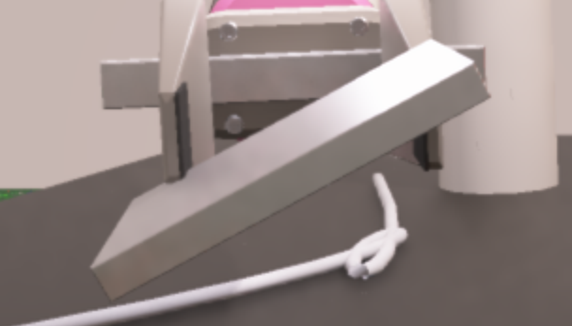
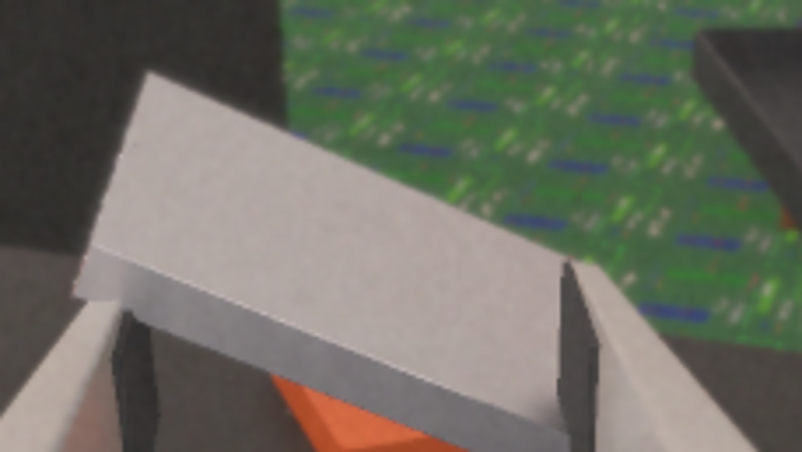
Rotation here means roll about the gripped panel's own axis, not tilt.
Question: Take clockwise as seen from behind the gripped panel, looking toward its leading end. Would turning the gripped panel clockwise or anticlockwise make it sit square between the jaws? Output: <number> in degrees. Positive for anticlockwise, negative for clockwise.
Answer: 26
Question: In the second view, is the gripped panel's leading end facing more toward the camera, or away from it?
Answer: away
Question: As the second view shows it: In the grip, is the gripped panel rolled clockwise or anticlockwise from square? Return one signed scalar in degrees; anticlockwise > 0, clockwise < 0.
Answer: -26
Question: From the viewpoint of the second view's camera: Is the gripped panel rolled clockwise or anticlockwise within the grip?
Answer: clockwise
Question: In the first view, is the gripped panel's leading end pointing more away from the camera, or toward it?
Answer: toward
